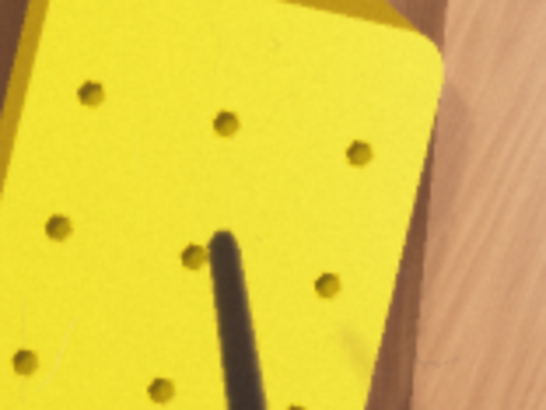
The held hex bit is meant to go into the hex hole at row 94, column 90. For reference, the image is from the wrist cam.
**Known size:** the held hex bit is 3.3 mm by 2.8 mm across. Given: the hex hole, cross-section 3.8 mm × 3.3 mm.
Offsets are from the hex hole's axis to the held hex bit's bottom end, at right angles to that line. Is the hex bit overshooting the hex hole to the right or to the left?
right
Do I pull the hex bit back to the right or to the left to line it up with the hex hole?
left
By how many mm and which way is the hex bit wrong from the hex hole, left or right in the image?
9 mm right
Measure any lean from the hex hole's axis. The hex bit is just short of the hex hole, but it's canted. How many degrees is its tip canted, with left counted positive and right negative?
-6°
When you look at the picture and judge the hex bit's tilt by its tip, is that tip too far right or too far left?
The tip is too far right.
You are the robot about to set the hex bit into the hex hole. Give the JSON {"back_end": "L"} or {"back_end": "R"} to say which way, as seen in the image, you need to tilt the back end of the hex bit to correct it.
{"back_end": "R"}
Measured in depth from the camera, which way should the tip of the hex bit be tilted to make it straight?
Toward the camera
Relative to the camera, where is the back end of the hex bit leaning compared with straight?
Toward the camera
